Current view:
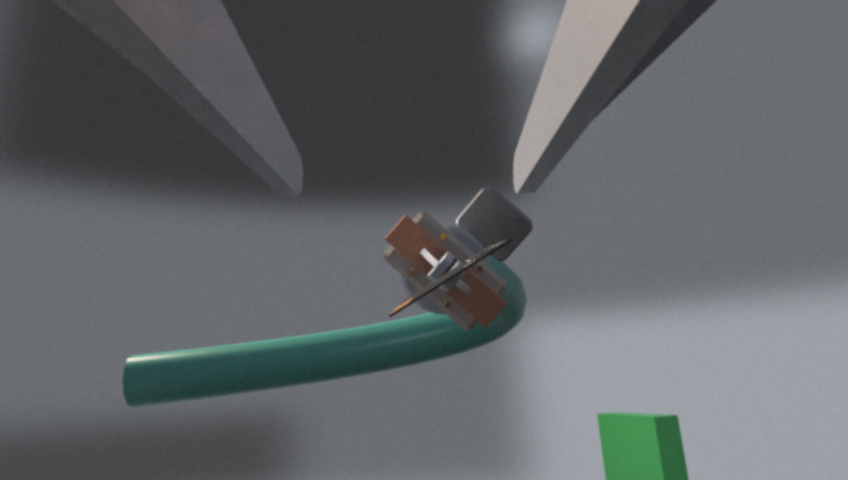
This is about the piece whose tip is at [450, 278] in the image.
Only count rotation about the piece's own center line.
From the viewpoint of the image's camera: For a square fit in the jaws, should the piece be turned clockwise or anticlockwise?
Anticlockwise
